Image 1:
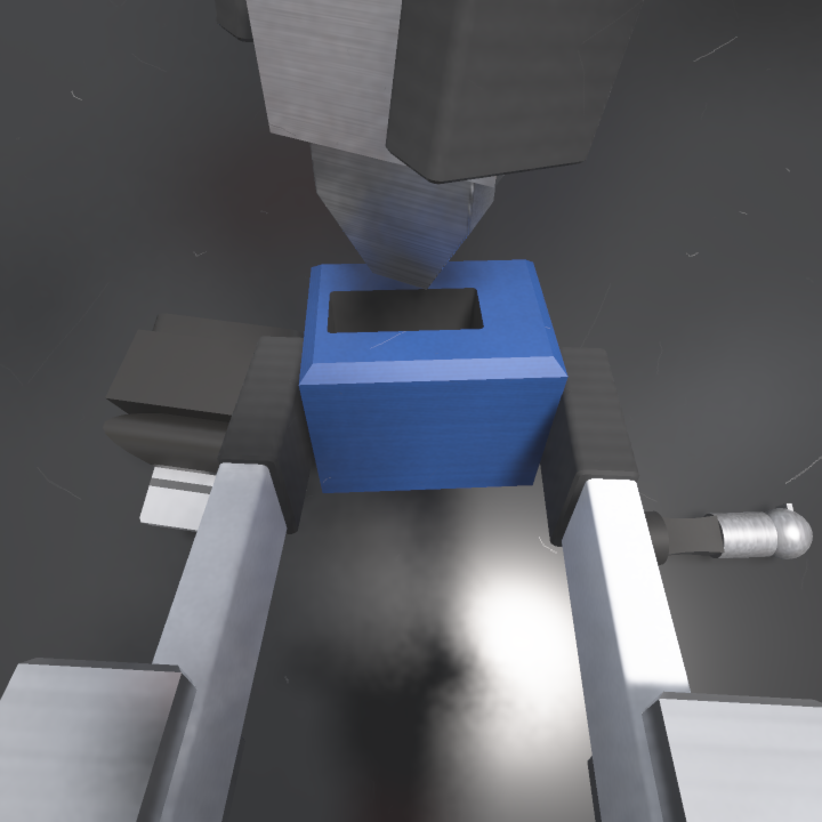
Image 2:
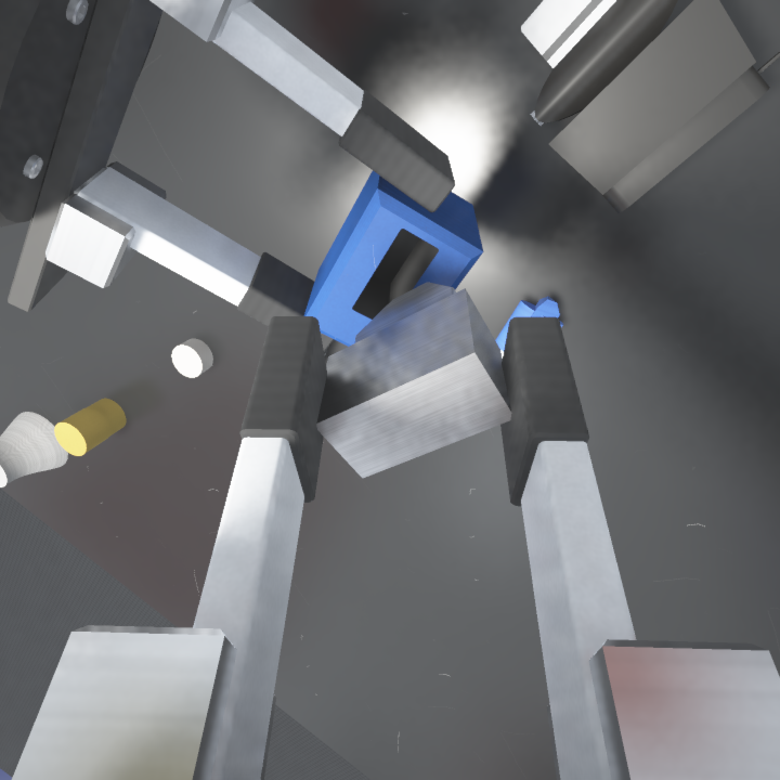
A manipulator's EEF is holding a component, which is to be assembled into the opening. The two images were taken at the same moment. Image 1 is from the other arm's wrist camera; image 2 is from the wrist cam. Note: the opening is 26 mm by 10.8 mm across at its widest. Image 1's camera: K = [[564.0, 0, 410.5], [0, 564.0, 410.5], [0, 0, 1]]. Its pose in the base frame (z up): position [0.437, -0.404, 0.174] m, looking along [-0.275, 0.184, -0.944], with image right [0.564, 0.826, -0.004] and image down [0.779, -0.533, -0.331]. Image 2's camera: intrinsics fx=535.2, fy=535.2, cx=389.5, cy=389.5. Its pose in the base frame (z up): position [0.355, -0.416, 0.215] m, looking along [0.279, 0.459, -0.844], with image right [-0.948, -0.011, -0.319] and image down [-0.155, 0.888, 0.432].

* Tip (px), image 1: (404, 274)
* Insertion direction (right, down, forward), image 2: [0.04, -0.63, 0.78]
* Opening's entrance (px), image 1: (404, 309)
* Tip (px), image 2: (413, 297)

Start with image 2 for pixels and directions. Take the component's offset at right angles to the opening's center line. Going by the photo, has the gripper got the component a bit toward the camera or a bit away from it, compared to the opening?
A bit away from the camera, 3.2 mm.

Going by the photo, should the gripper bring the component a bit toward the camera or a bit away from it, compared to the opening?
A bit toward the camera, 3.2 mm.
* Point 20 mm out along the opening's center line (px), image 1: (404, 201)
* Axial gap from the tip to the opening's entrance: 2.8 mm
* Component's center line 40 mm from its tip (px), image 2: (412, 399)

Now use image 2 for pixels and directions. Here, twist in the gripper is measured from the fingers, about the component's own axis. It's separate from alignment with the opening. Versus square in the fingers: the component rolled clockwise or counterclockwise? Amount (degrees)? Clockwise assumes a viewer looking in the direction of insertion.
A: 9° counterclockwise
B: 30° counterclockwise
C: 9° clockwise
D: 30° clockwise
B
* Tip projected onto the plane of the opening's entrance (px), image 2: (413, 292)

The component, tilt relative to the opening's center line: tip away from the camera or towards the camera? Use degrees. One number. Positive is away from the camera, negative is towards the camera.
0

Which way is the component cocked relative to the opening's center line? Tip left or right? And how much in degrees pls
0°
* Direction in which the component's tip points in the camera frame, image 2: [0.04, -0.63, 0.78]

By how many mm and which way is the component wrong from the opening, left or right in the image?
5.2 mm right

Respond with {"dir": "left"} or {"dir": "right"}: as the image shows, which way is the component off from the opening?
{"dir": "right"}

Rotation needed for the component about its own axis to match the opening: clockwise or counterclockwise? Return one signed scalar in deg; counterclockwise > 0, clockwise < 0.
28

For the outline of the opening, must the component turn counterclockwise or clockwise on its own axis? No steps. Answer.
Counterclockwise
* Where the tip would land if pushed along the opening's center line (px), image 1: (404, 286)
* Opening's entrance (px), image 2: (393, 280)
